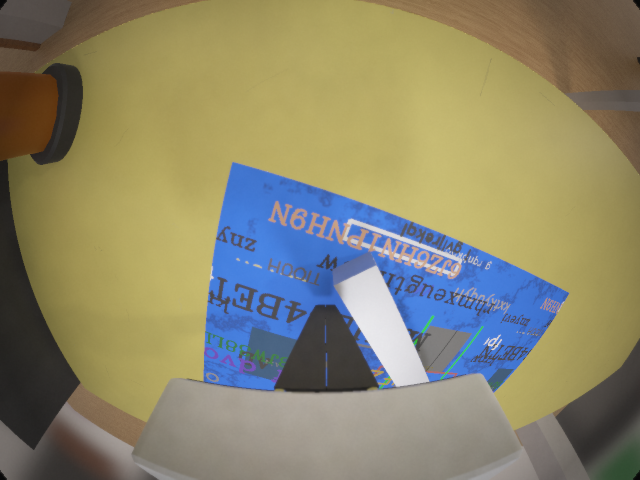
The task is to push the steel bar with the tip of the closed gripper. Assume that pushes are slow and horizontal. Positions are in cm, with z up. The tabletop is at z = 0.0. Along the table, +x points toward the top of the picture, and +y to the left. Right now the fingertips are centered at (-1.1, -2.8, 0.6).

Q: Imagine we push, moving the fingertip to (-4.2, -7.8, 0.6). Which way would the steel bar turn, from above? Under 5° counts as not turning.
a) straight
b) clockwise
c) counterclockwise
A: b

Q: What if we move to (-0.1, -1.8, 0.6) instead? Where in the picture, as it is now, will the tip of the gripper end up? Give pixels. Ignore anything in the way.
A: (308, 292)

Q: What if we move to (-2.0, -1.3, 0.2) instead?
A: (302, 313)

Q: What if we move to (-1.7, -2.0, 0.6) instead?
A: (312, 314)

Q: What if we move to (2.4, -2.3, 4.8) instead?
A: (314, 296)
